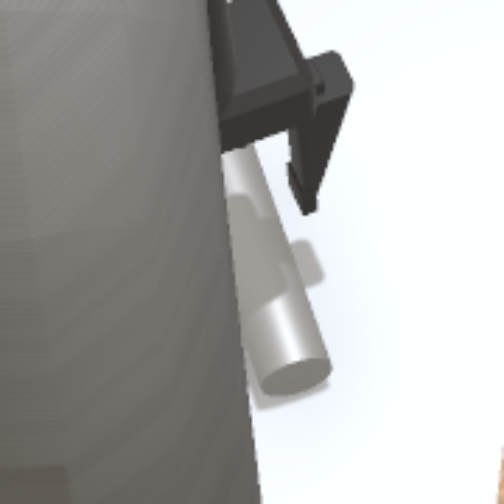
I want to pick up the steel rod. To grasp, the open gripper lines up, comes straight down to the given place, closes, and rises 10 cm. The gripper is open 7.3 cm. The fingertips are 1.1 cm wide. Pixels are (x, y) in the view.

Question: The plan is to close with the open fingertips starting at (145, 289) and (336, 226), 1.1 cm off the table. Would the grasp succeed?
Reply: Yes
